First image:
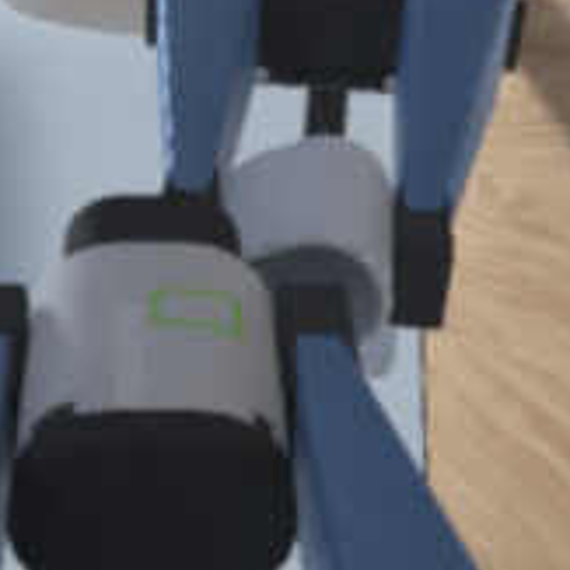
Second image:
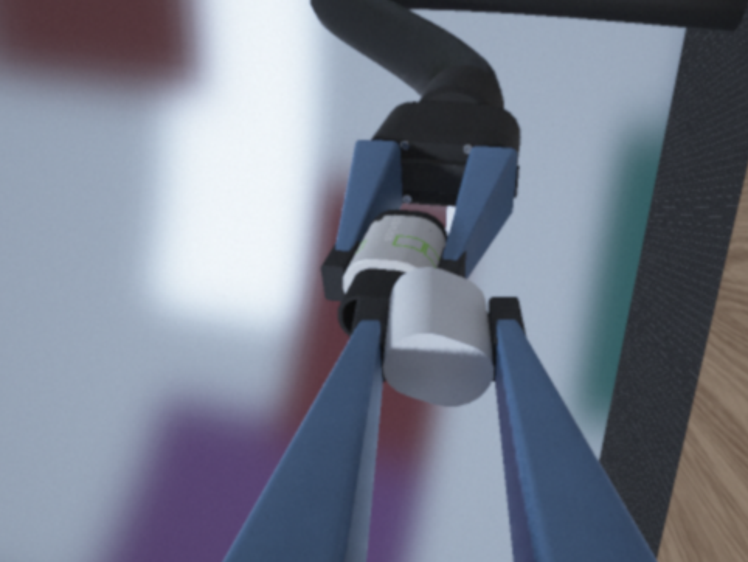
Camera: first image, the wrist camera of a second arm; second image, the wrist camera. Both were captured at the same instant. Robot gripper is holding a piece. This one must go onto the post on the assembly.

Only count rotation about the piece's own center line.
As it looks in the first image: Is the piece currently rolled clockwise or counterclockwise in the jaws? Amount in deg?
Counterclockwise, 25°
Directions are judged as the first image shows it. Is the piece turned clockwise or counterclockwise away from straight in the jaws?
Counterclockwise
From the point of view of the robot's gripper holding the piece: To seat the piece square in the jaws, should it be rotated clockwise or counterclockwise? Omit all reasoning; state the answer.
Counterclockwise
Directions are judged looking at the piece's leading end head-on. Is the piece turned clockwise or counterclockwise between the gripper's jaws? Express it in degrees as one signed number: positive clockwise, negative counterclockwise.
-25
